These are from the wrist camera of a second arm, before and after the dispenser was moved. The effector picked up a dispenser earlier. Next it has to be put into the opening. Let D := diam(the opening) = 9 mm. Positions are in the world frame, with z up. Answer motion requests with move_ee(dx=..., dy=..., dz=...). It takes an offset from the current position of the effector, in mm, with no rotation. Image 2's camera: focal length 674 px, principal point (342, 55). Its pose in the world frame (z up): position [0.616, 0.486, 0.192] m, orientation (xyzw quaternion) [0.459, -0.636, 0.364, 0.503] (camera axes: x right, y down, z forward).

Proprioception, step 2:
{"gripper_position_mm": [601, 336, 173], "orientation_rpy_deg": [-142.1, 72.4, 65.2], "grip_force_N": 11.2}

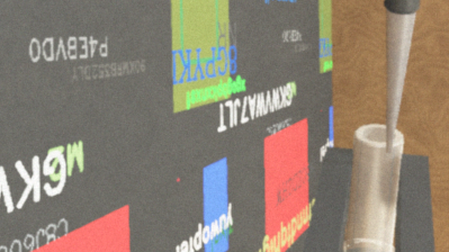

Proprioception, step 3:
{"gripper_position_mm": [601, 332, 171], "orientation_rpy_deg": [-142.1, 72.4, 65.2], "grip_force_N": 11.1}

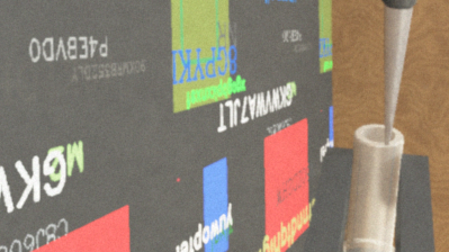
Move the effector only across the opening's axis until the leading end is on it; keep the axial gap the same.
move_ee(dx=0, dy=-5, dz=-3)

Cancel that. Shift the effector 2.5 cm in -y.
move_ee(dx=0, dy=-25, dz=0)
